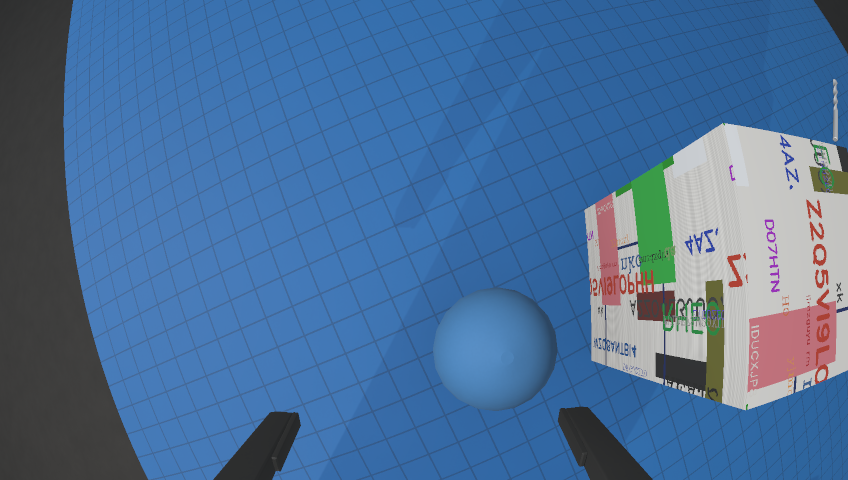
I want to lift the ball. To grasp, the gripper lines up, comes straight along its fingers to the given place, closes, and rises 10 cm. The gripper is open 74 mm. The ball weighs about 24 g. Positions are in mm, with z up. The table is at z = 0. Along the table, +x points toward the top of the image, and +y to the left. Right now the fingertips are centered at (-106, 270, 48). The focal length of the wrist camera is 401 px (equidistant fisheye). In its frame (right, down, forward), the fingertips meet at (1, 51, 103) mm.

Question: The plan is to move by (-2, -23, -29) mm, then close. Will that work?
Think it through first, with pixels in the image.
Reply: Open fingertips: (388, 404) and (592, 392)
Their height above the table: 19 mm
Way in: clear.
The fingers overlap it by 9 mm from their tips.
They only catch its edge, so the first finger pushes it aside.
Answer: No.

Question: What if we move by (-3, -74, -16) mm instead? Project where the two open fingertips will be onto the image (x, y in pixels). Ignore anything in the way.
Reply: (543, 414) and (718, 385)

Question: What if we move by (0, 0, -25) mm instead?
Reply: (321, 398) and (536, 395)

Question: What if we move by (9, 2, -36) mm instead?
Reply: (322, 368) and (522, 366)
